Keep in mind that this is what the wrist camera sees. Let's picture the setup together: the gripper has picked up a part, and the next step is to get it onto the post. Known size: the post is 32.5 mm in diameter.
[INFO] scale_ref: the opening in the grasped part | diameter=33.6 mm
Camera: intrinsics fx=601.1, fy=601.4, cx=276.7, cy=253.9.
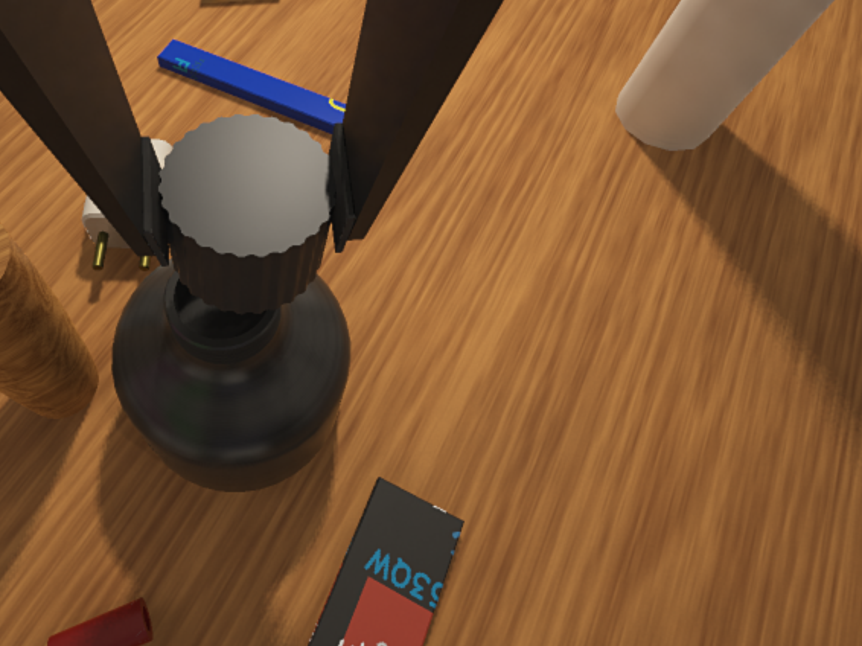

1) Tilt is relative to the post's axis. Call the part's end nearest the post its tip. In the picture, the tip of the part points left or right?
left
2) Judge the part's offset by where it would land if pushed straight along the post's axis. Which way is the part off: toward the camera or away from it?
Away from the camera, 3.9 mm.
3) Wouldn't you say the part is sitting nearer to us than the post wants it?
No
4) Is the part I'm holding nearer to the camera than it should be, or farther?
It's farther than it should be.
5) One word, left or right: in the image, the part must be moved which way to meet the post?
left
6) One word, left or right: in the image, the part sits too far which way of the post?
right
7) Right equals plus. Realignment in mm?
-8.3 mm
